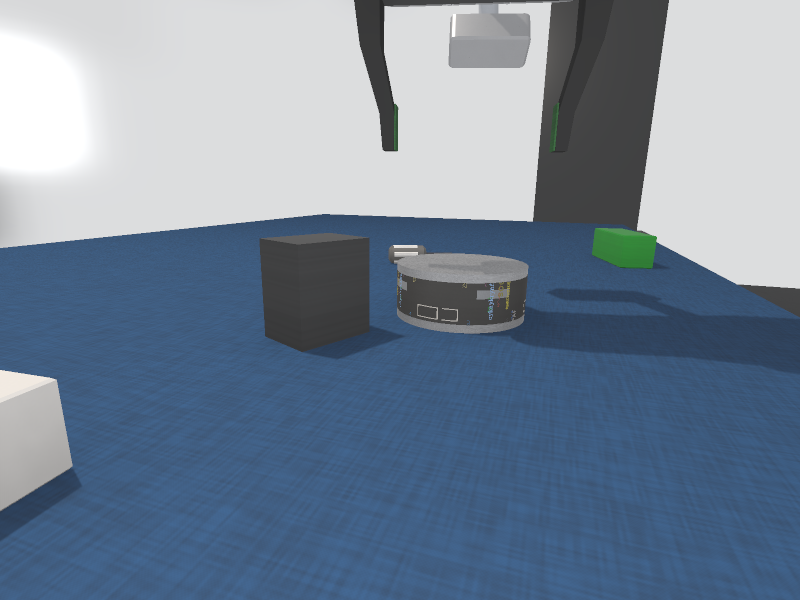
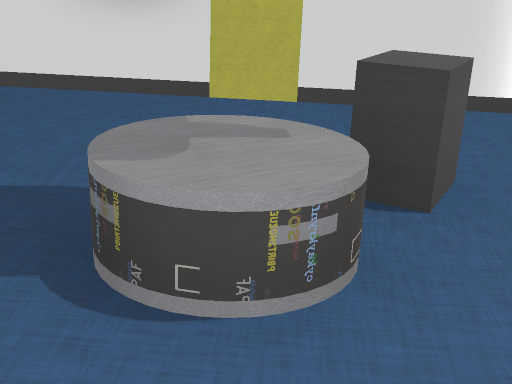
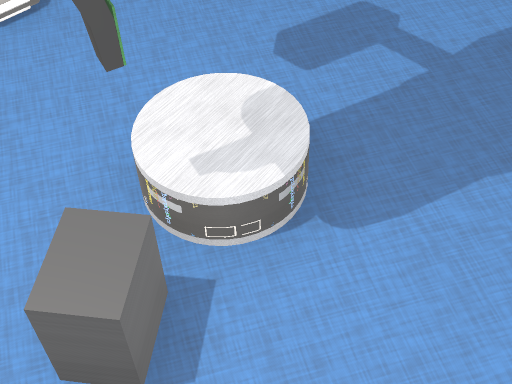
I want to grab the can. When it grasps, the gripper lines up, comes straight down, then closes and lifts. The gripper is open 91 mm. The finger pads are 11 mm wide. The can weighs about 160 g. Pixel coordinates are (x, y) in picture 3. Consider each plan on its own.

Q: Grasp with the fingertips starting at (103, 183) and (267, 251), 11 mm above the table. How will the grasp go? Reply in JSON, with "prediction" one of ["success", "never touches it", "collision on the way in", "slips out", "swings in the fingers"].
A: {"prediction": "slips out"}

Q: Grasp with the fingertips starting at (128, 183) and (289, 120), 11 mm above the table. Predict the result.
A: It's held firmly, and lifts cleanly.

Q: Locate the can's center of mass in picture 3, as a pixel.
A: (222, 155)

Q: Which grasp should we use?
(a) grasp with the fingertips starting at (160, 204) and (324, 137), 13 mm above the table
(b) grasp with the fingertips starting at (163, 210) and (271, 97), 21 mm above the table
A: (b)

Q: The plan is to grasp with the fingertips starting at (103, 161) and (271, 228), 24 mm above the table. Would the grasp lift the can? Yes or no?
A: No

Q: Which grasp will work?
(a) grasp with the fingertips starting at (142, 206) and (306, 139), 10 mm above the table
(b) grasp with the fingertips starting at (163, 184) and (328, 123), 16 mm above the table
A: (a)
